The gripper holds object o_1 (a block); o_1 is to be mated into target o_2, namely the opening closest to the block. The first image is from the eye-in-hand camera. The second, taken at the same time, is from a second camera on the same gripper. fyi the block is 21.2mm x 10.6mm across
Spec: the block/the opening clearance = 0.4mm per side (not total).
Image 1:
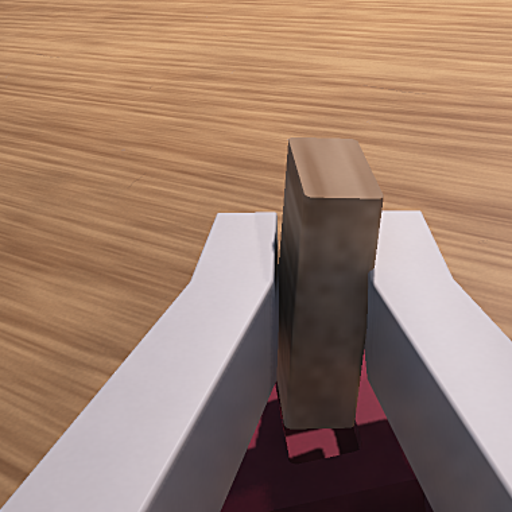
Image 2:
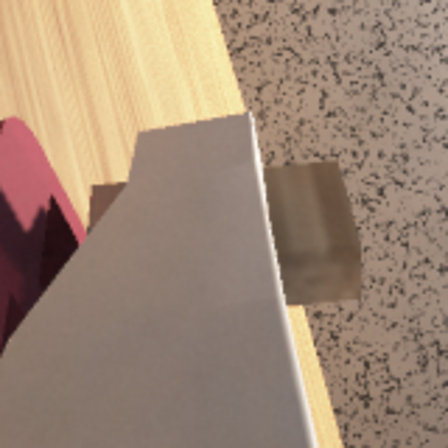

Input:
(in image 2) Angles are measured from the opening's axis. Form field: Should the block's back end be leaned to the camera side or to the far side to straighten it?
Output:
The back end should be leaned 8° to the camera side.
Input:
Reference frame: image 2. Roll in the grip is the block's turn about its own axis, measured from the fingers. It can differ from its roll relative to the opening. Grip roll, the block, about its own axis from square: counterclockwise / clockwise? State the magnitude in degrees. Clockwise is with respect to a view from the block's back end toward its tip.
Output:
7° counterclockwise
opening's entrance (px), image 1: (316, 411)
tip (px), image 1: (311, 384)
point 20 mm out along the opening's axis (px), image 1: (296, 306)
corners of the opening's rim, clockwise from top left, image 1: (274, 377), (339, 363), (364, 449), (289, 465)
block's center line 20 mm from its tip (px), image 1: (322, 274)
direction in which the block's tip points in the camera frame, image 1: [-0.08, 0.91, 0.41]
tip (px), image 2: (93, 253)
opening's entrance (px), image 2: (60, 263)
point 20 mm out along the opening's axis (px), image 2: (188, 225)
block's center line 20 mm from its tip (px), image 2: (229, 239)
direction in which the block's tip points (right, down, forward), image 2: [-0.99, 0.10, 0.02]
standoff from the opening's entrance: 5.3 mm
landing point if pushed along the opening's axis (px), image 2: (61, 262)
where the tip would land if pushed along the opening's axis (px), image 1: (316, 410)
